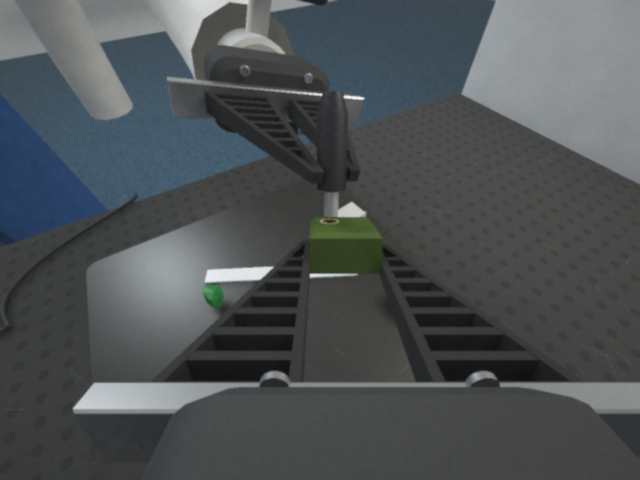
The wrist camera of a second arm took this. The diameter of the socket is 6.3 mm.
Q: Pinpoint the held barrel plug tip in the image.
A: (331, 217)

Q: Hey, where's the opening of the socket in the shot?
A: (329, 221)

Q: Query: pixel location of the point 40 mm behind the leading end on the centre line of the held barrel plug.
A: (332, 105)

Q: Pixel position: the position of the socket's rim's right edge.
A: (336, 221)

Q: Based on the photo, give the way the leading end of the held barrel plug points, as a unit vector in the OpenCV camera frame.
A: [0.00, 0.95, 0.31]

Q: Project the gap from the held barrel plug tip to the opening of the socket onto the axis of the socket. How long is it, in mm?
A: 3.9 mm

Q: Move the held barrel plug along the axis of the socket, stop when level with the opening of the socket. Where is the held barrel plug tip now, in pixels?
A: (330, 226)

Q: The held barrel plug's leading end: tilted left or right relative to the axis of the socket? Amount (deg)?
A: 0°

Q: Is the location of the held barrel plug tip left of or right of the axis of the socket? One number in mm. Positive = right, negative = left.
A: 0.6

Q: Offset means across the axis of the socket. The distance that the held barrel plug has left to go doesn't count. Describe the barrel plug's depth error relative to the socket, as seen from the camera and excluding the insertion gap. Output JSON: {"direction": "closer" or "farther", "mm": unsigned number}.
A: {"direction": "closer", "mm": 9.3}

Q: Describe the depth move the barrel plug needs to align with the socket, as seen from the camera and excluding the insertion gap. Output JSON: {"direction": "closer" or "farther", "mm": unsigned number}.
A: {"direction": "farther", "mm": 9.3}
